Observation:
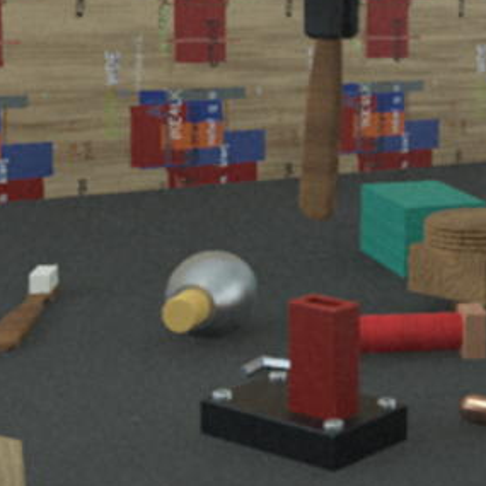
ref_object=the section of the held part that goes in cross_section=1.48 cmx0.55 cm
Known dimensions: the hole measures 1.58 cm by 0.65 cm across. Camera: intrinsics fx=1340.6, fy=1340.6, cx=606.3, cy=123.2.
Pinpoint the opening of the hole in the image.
[324, 302]
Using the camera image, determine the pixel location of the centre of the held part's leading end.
[316, 218]
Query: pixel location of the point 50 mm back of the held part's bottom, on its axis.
[325, 81]
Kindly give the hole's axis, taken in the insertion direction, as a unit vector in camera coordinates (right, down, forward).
[-0.03, 0.99, 0.12]
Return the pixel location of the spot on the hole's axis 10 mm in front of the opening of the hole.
[324, 274]
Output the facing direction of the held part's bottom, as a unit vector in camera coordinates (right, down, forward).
[-0.09, 0.99, 0.08]
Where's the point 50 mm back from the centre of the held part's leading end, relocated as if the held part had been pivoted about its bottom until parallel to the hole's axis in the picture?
[317, 81]
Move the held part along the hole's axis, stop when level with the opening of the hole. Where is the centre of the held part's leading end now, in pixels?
[316, 294]
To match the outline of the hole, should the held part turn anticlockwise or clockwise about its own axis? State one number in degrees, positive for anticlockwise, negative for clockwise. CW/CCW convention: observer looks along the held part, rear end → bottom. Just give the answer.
-7.0
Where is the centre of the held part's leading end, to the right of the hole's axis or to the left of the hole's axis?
left
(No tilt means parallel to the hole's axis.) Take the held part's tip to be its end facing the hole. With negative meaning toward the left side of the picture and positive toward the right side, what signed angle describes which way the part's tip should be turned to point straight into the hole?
+3.5°
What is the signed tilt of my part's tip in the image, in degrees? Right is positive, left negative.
-3.5°
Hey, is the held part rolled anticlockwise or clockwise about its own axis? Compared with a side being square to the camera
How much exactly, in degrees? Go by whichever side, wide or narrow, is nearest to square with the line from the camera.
clockwise, 35.5°
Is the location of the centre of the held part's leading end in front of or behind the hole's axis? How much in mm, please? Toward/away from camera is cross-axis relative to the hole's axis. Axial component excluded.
Hard to tell from this view: probably between 7 mm behind and 18 mm behind. A closer look or another angle would help.
